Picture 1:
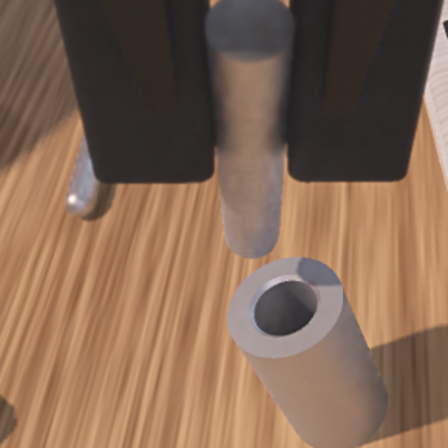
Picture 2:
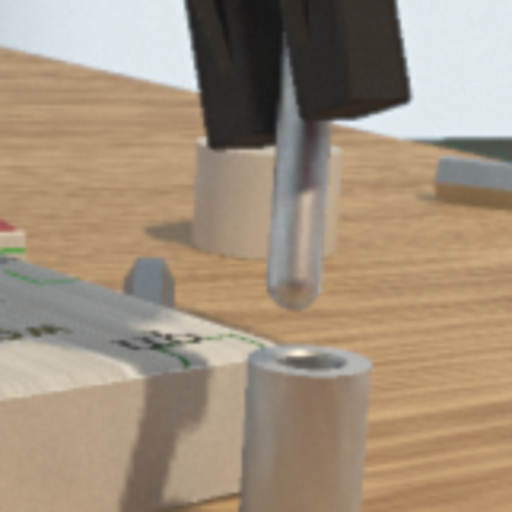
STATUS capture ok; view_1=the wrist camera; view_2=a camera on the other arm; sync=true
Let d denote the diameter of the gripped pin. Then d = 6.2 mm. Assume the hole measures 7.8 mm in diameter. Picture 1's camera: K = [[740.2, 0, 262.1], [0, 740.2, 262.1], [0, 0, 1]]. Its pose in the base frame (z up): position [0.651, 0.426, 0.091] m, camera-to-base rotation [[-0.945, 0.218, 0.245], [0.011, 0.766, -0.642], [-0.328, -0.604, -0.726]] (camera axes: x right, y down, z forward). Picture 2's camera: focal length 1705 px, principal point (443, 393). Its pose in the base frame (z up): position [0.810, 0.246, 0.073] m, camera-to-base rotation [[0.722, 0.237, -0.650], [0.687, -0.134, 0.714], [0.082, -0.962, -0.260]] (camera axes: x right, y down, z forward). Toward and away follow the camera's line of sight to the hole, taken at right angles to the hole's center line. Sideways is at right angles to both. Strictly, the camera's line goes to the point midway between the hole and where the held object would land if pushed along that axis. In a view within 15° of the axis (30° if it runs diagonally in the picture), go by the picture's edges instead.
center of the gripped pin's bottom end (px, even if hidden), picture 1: (251, 242)
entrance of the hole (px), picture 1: (283, 305)
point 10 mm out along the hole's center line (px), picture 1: (255, 252)
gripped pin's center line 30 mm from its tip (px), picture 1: (250, 82)
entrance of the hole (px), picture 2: (309, 360)
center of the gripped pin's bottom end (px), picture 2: (292, 309)
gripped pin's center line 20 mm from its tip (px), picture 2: (303, 137)
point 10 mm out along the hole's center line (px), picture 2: (315, 274)
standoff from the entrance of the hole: 7 mm
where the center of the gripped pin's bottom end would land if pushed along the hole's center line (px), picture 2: (288, 368)
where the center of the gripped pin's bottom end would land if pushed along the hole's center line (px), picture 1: (270, 277)
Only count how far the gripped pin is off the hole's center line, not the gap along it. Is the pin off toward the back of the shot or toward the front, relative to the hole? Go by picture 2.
Toward the front
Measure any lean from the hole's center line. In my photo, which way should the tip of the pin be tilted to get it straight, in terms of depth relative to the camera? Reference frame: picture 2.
Away from the camera
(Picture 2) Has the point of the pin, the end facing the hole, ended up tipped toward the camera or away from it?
Toward the camera
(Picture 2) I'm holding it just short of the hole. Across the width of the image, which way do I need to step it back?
To the right.
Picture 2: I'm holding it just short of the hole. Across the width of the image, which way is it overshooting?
To the left.
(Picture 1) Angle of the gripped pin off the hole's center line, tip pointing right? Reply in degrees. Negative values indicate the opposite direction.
-11
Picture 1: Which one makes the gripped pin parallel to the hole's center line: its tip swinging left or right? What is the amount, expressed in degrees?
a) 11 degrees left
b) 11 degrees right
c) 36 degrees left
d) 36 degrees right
b
